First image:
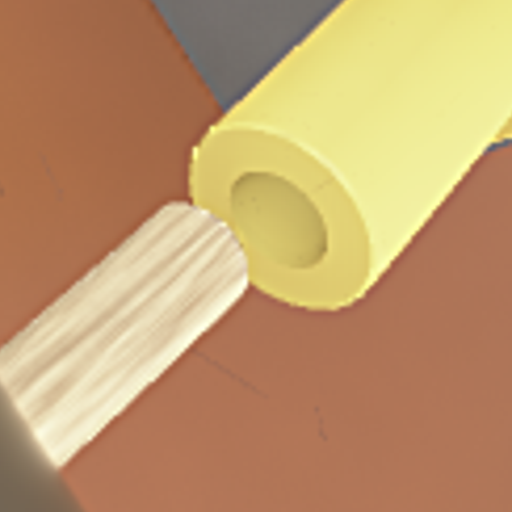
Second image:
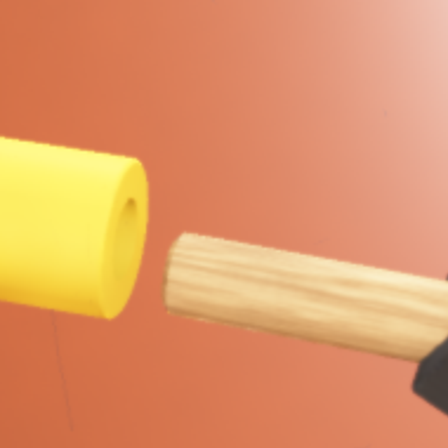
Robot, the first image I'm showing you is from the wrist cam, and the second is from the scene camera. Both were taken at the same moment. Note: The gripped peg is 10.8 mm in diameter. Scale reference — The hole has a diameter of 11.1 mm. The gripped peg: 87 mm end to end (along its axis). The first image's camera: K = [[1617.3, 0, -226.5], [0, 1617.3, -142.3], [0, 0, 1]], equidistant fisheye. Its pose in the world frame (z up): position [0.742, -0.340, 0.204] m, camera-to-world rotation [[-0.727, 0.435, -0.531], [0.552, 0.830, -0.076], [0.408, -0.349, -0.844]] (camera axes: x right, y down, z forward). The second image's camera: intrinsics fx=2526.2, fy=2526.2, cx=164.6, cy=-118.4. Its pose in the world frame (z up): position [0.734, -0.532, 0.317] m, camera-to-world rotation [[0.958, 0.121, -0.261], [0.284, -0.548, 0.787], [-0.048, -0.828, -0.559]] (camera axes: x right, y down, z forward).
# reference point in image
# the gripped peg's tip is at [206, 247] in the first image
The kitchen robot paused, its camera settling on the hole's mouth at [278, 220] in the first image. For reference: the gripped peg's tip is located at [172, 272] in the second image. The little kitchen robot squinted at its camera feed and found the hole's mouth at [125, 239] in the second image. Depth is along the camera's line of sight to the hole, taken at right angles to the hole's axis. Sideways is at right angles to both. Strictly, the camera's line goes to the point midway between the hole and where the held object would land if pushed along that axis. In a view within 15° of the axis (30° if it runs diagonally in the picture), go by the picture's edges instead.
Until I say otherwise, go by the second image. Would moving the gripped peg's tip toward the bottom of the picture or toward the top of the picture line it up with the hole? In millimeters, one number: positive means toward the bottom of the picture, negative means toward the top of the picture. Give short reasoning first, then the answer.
Tip at [172, 272], hole at [125, 239]
Gap along the axis ≈ 7.1 mm
Pushed straight in, it lands at [120, 263]
Its miss has a component of 24.8 px toward the bottom of the picture
Scale that way ≈ 7.67 px/mm
Offset = 24.8 / 7.67 = 3.2 mm
Answer: -3.2

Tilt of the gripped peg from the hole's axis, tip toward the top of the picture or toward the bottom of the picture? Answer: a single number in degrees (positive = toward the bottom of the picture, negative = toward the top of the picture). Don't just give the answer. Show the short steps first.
Tip at [172, 272]
30 mm back along its center line: [395, 315]
If it were straight, that would be at [397, 310]
The difference has a component of 5.1 px toward the bottom of the picture
At about 7.92 px/mm, that's 5.1 / 7.92 = 0.6 mm
Its rear end leans asin(0.6 / 30) = 1° that way, so its tip points toward the top of the picture
Answer: -1

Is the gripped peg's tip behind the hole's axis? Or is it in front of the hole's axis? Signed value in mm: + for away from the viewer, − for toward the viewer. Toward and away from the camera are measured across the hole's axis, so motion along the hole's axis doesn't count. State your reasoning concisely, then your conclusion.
The second image: tip at [172, 272], hole at [125, 239]
The first image: tip at [206, 247], hole at [278, 220]
Let g be the gap along the axis, d the offset away from the second image's camera, and s the offset downward in the second image
s ≈ 3.2 mm
In the second image it looks 6.8 mm out along the axis: 0.97 g + 0.26 d = 6.8
In the first image it looks -3.1 mm across the axis (right is positive): 0.42 d - 0.91 s = -3.1
Solving: g = 7.1 mm, d = -0.4 mm
Answer: -0.4
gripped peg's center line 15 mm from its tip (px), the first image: [101, 343]
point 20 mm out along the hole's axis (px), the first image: [148, 352]
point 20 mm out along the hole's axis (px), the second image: [272, 263]
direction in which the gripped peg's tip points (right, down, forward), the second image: [-0.95, -0.14, 0.27]
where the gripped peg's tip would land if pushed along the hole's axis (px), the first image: [249, 203]
